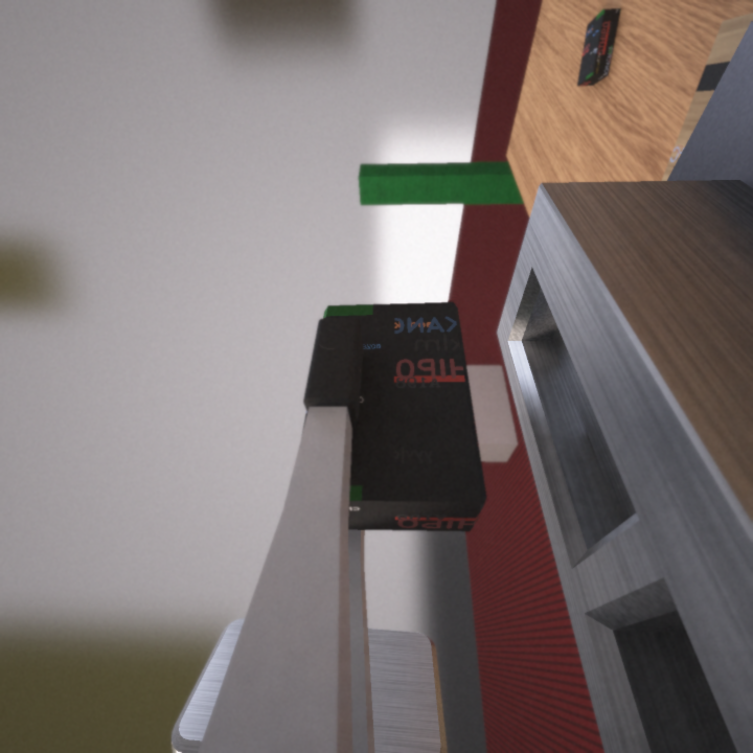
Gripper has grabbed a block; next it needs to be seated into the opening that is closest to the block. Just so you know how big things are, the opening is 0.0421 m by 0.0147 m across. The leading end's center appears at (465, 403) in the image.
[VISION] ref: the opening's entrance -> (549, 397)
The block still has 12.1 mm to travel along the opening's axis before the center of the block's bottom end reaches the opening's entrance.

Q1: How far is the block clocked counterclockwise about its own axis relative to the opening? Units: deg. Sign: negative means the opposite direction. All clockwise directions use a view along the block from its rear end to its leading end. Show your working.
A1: Across its leading end, its midline runs from (454, 328) to (480, 512)
Matched to the opening, that would run from (454, 331) to (481, 510)
So it's rolled about 3° clockwise
Final answer: -3
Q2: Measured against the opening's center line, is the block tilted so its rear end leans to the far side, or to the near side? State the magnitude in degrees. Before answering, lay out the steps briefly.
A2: If it were straight, the block would be seen about 79° from end-on
It's seen about 81° from end-on
Its rear end leans 81 - 79 = 2° to the far side, so its leading end points to the near side
Final answer: Far side, 2 degrees
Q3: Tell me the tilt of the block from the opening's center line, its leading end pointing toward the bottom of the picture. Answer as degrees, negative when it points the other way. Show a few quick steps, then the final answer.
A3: Leading end at (465, 403)
10 mm back along its center line: (410, 404)
If it were straight, that would be at (410, 402)
The difference has a component of 1.4 px toward the bottom of the picture
At about 5.49 px/mm, that's 1.4 / 5.49 = 0.3 mm
Its rear end leans asin(0.3 / 10) = 2° that way, so its leading end points toward the top of the picture
Final answer: -2
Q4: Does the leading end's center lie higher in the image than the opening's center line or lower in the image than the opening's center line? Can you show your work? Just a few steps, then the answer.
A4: Leading end at (465, 403), opening at (549, 397)
Gap along the axis ≈ 12.1 mm
Pushed straight in, it lands at (533, 404)
Its miss has a component of 7.6 px toward the bottom of the picture
Scale that way ≈ 5.88 px/mm
Offset = 7.6 / 5.88 = 1.3 mm
Final answer: Lower
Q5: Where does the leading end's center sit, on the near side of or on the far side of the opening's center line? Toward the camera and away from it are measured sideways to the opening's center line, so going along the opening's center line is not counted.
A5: Far side
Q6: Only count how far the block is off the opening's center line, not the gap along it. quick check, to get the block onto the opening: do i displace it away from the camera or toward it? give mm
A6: toward the camera, 6.7 mm
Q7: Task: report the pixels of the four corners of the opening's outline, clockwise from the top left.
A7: (531, 282), (622, 508), (572, 549), (511, 340)
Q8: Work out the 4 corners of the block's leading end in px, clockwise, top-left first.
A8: (457, 307), (487, 498), (475, 524), (452, 346)
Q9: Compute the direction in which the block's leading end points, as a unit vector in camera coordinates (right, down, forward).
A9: [1.00, -0.02, -0.07]
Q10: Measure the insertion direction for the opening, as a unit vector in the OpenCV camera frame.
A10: [1.00, 0.01, -0.05]
